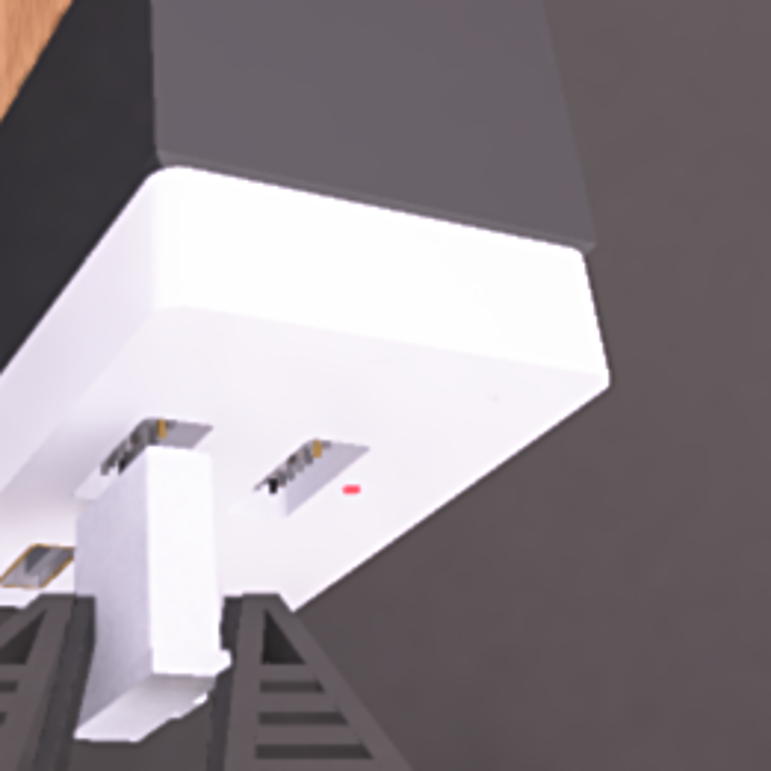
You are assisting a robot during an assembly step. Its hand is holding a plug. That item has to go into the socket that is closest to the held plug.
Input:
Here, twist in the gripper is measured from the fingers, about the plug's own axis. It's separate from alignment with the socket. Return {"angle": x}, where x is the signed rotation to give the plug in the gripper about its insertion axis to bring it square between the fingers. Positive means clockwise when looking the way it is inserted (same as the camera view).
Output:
{"angle": -28}

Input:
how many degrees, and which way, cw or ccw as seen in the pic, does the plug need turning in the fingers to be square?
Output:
28° ccw

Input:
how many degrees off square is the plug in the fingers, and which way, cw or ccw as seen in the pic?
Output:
28° cw
